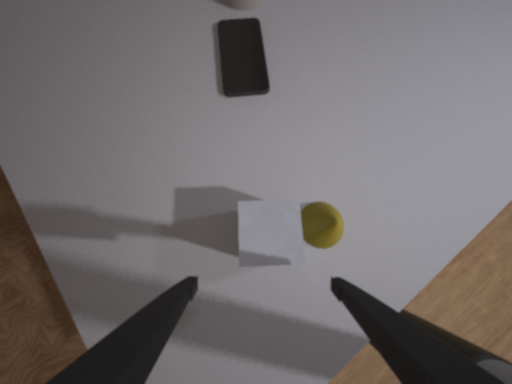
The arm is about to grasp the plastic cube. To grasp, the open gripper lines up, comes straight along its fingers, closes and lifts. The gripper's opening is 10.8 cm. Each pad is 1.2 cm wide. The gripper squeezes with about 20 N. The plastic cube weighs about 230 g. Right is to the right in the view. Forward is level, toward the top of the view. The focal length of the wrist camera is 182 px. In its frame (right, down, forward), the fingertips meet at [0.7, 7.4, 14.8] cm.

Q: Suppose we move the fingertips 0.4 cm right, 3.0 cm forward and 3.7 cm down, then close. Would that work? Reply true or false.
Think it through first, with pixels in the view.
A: Open fingertips: [215, 241] and [317, 242]
Their height above the table: 5.0 cm
Way in: clear.
The fingers overlap it by 1.6 cm from their tips.
Width at the pads: 6.3 cm
Once gripped, the pads press on it head-on.
Weight: about 230 g
Center of mass: [268, 231]
The pads can hold that.
Answer: true
